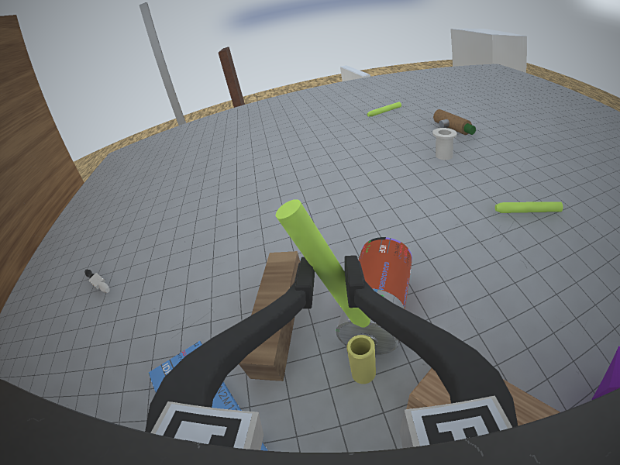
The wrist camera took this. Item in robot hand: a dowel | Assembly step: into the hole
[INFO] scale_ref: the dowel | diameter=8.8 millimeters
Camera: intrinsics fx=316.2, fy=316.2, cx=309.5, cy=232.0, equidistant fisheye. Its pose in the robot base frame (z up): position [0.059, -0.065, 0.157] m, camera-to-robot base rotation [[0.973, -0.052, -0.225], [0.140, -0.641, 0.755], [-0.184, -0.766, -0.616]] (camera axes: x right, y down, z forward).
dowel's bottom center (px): x=364, y=322
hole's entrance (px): x=360, y=346
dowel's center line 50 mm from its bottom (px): x=310, y=242
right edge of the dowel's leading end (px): x=370, y=320
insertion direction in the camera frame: [0.18, 0.77, 0.62]
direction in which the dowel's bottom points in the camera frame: [0.46, 0.70, 0.54]
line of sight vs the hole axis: 30°
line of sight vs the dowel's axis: 38°
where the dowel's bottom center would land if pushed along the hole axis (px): x=365, y=337

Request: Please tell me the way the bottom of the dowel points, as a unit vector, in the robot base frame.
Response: [0.29, 0.02, -0.96]

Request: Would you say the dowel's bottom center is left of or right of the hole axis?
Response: right

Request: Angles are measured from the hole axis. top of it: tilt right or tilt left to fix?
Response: right

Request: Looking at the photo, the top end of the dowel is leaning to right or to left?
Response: left

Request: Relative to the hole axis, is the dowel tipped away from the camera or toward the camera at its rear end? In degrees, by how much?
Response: away, 1°

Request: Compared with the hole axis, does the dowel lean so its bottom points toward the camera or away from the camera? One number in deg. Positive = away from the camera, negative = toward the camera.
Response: -1

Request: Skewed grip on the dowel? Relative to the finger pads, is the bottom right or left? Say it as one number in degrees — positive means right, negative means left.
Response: 24

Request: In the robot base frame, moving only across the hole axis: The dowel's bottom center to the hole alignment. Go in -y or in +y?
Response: -y

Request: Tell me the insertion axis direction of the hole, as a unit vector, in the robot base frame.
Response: [0.00, 0.00, -1.00]

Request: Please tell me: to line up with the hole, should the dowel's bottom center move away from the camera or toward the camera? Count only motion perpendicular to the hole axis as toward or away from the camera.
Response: toward

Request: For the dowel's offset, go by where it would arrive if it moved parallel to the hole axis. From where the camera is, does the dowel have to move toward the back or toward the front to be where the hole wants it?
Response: front
